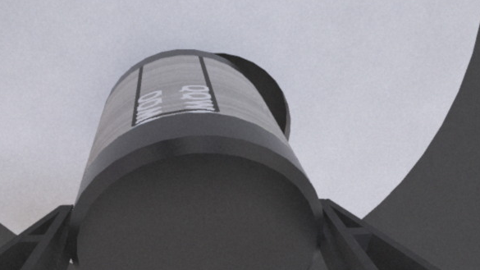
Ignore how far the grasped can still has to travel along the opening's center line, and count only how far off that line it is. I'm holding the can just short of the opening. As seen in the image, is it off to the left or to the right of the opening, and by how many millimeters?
To the left, 8 mm

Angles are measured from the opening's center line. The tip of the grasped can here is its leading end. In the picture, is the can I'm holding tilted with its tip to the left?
Yes

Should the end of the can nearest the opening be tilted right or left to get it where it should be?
right

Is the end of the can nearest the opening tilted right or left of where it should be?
left

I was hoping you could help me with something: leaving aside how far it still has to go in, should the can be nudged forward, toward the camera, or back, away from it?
back

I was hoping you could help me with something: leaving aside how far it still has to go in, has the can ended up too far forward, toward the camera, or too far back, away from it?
forward

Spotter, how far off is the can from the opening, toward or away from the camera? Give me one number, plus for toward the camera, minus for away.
+3 mm
